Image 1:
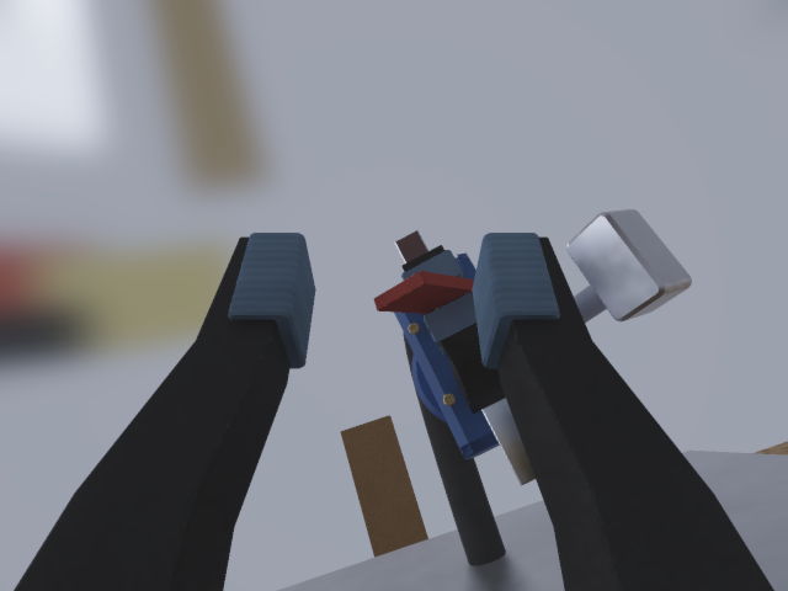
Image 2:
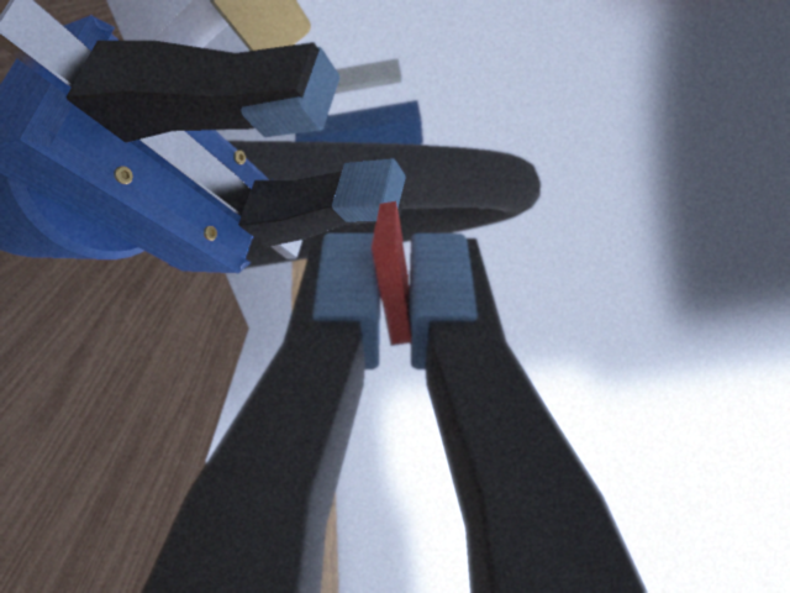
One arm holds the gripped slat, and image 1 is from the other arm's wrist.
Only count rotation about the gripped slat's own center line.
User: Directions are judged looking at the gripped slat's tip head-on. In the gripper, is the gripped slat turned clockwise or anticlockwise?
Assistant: clockwise

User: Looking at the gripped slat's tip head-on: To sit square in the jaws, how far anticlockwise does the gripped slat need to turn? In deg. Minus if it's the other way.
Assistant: 10

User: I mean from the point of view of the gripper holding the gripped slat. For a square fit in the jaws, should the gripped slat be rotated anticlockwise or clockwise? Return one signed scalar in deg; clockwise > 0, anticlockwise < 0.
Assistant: 10

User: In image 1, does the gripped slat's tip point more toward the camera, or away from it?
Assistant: toward

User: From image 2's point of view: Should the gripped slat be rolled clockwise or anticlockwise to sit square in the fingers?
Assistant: clockwise
